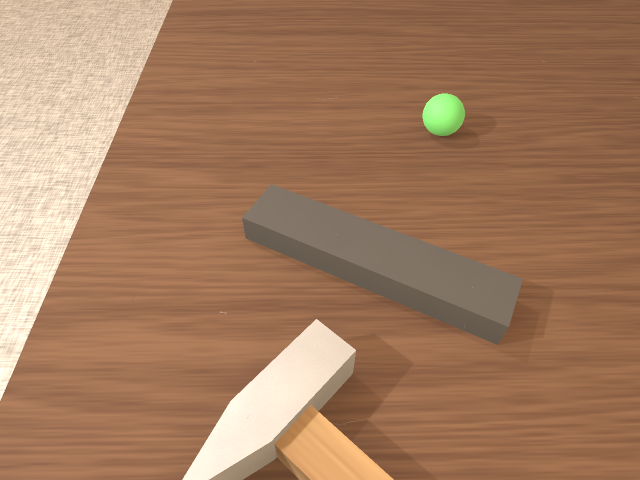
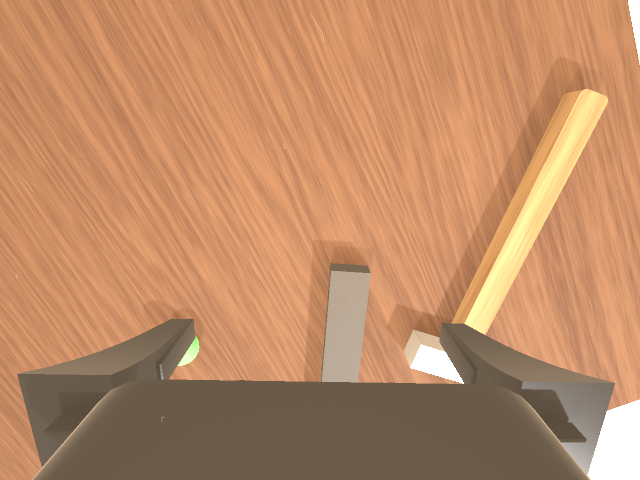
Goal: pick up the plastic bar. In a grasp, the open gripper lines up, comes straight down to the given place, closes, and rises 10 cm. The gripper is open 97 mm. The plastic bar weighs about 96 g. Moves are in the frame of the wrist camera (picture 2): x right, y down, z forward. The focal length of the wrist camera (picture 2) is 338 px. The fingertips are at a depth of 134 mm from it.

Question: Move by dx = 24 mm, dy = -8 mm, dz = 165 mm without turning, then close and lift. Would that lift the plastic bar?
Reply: Yes

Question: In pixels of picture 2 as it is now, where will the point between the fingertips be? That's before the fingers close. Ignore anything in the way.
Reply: (346, 270)

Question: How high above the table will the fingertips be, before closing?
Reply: 11 mm

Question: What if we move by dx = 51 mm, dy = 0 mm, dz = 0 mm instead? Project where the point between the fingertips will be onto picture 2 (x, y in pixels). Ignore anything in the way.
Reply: (446, 330)

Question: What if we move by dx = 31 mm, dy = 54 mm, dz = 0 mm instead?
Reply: (394, 465)

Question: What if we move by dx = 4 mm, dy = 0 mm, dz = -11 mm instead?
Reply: (327, 338)

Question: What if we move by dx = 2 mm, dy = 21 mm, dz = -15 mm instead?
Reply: (324, 403)

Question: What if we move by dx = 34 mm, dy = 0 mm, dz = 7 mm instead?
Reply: (399, 325)

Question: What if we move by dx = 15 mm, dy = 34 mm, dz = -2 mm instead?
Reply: (356, 419)

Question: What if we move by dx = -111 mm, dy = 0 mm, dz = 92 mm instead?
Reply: (152, 293)

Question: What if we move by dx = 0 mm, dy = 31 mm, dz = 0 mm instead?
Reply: (317, 409)
